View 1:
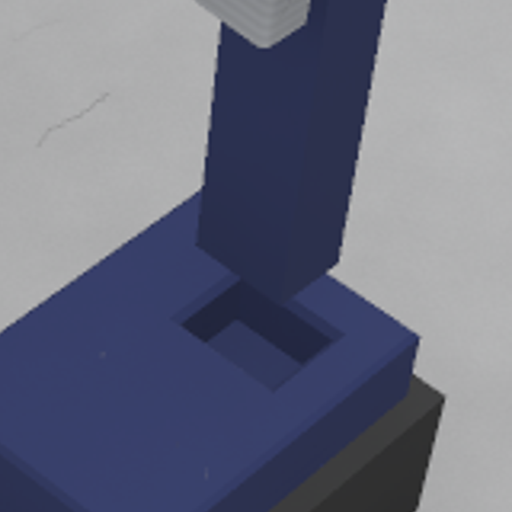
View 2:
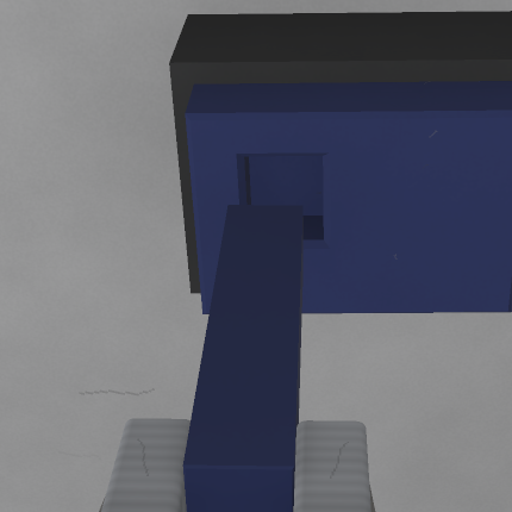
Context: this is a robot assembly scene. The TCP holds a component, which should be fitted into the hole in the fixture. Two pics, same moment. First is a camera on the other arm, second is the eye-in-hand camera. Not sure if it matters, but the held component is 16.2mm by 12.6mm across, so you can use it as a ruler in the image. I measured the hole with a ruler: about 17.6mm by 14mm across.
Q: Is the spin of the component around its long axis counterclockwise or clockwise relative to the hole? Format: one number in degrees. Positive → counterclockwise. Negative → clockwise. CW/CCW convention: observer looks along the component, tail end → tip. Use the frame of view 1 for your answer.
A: -1

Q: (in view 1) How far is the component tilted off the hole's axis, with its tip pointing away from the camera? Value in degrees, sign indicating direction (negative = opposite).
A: 0

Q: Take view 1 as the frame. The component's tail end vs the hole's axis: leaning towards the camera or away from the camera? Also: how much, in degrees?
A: 0°

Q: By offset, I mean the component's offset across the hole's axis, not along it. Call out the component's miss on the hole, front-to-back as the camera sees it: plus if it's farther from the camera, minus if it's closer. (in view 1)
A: +3.5 mm

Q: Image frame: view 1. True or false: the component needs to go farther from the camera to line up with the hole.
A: False
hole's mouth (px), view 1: [257, 326]
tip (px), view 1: [266, 255]
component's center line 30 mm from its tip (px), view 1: [290, 93]
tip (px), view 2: [266, 245]
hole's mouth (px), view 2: [284, 202]
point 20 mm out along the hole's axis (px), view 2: [280, 264]
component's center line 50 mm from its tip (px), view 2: [245, 461]
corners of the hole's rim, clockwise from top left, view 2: [243, 159], [322, 159], [323, 243], [248, 243]
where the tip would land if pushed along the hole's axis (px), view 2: [269, 212]
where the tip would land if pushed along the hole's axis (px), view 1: [259, 309]

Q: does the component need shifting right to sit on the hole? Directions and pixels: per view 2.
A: yes

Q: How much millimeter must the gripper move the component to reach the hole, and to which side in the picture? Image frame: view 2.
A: 2.6 mm to the right
